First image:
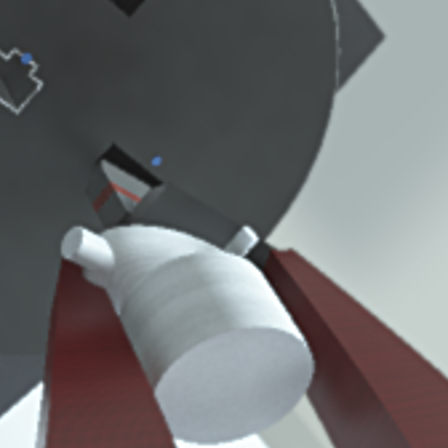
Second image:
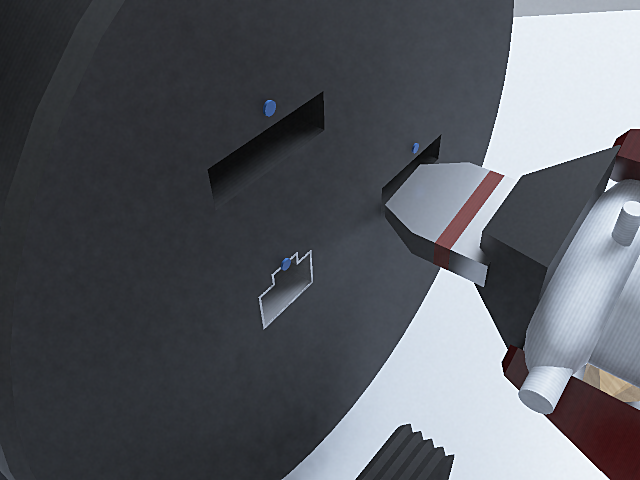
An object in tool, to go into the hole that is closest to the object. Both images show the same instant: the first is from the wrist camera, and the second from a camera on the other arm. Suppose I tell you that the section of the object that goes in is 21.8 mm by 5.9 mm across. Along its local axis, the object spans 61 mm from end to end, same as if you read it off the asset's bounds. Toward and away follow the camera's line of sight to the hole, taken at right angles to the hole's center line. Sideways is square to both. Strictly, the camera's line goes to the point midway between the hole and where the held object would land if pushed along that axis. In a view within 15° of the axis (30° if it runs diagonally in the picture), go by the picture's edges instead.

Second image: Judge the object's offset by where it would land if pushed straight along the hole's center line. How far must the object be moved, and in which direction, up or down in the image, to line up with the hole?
4 mm up
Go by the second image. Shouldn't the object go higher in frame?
Yes
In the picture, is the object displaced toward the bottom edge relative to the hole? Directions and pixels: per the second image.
Yes
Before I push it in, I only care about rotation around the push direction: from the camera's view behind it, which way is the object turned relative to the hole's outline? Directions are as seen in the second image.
Counterclockwise
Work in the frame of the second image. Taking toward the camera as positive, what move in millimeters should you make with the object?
-1 mm
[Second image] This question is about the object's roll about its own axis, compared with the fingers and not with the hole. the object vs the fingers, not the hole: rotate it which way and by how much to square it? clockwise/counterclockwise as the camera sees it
counterclockwise, 29°
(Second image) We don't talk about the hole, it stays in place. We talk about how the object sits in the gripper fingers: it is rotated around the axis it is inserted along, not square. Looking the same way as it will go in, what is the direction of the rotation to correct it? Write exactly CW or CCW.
CCW
